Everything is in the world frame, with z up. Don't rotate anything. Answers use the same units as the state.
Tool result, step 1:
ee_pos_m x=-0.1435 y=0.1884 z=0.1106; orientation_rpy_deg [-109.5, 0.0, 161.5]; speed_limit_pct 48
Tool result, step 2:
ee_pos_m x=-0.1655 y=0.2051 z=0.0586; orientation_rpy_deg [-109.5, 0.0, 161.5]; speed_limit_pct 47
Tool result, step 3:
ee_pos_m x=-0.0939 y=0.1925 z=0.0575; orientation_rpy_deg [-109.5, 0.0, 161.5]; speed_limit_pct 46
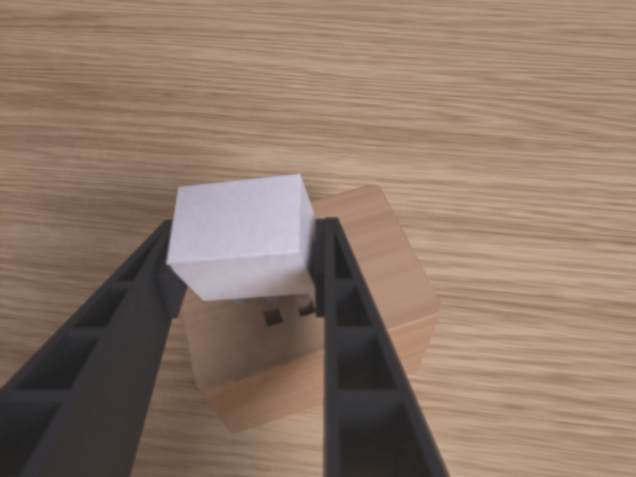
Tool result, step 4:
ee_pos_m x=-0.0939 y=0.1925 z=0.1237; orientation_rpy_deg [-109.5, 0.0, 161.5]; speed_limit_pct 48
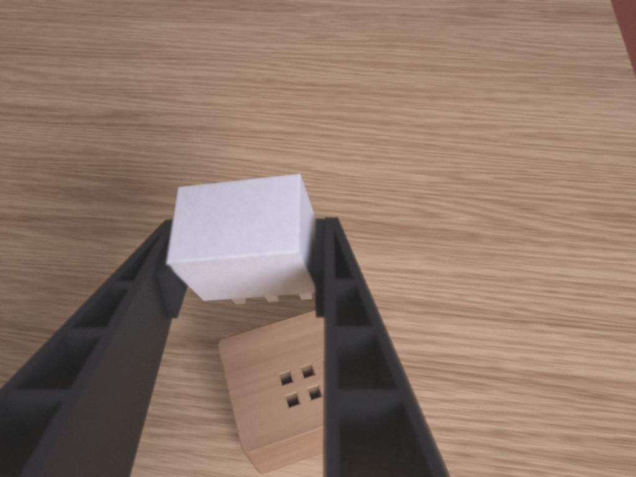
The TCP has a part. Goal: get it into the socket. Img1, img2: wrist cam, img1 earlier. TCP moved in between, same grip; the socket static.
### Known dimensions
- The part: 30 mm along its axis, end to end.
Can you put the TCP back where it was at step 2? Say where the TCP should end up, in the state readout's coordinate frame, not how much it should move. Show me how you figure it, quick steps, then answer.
Now at x=-0.0939 y=0.1925 z=0.1237
Move by x=-0.0716 y=0.0126 z=-0.0651
x: -0.0939 - 0.0716 = -0.1655
y: 0.1925 + 0.0126 = 0.2051
z: 0.1237 - 0.0651 = 0.0586
Final answer: x=-0.1655 y=0.2051 z=0.0586

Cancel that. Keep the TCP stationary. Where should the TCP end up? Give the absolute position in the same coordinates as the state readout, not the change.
x=-0.0939 y=0.1925 z=0.1237
